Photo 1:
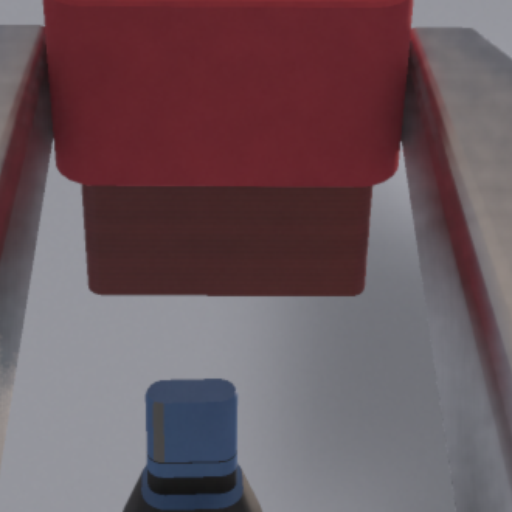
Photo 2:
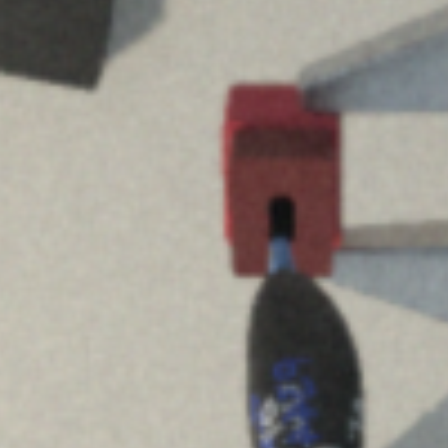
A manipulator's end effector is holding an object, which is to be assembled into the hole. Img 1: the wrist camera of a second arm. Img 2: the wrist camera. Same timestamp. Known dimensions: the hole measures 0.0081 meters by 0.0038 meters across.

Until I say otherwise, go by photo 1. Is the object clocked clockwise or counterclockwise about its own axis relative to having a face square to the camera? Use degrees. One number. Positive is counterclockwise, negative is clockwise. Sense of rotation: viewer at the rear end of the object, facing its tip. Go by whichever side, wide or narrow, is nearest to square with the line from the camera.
-1
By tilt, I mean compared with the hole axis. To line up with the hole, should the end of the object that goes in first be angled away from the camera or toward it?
toward
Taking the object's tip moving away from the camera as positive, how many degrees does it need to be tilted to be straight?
-6°
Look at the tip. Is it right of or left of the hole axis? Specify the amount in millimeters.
Left, 3 mm
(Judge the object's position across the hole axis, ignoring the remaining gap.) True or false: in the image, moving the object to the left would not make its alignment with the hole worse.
False
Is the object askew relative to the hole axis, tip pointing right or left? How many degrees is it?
0°
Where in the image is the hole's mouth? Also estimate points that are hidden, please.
x=226, y=225
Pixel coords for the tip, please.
x=191, y=390
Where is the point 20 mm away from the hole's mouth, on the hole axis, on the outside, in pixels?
x=225, y=419
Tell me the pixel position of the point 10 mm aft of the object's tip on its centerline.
x=192, y=486
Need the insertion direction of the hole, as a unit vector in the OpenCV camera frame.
[0.01, -0.81, -0.59]
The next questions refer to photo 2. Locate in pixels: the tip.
x=278, y=262
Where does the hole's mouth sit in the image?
x=281, y=220
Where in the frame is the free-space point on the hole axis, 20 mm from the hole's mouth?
x=278, y=292
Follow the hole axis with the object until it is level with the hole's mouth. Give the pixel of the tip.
x=281, y=203
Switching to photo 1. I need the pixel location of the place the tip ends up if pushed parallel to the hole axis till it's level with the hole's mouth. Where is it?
x=189, y=225
